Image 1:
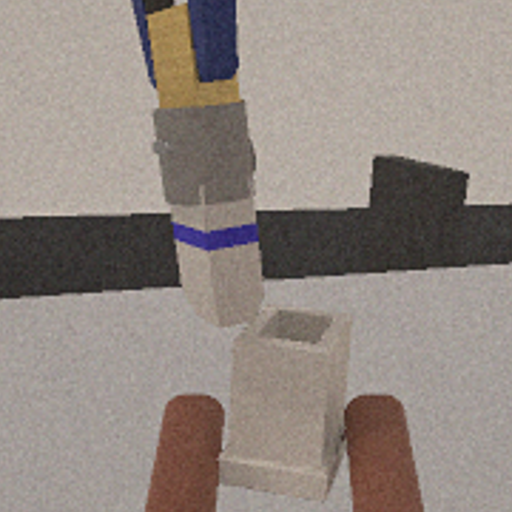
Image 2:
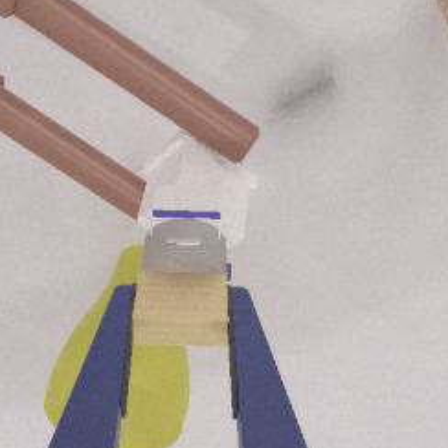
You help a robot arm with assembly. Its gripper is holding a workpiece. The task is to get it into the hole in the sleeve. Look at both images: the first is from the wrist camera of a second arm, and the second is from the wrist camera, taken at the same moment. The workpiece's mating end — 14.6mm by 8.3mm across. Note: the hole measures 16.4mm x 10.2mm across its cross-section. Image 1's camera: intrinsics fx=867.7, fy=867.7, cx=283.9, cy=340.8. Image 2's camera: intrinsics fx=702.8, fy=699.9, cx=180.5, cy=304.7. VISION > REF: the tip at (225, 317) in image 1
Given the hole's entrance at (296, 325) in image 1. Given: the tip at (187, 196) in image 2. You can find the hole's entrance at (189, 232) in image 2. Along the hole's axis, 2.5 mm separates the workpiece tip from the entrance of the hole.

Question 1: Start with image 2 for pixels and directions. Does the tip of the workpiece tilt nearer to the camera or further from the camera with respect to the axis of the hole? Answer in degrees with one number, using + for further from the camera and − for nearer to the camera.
8.3
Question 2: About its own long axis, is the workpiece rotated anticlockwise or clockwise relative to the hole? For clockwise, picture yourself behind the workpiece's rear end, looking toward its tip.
Anticlockwise
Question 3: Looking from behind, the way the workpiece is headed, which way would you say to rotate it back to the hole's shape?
Clockwise.
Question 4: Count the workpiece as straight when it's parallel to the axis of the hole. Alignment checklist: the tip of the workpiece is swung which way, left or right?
left
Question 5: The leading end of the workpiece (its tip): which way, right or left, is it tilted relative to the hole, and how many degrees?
Left, 4.2°
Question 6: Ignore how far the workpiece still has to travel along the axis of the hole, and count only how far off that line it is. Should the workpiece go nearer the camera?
No
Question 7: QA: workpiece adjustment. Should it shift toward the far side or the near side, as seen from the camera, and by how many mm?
Far side, 13.2 mm
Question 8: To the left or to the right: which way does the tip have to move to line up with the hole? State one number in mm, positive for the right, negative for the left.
2.0
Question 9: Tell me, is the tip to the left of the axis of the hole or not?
Yes
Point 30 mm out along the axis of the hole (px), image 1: (308, 145)
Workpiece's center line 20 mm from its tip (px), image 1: (209, 194)
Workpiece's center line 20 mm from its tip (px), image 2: (185, 246)
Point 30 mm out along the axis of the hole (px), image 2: (172, 321)
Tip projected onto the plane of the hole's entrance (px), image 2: (189, 189)
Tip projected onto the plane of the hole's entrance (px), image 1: (224, 332)
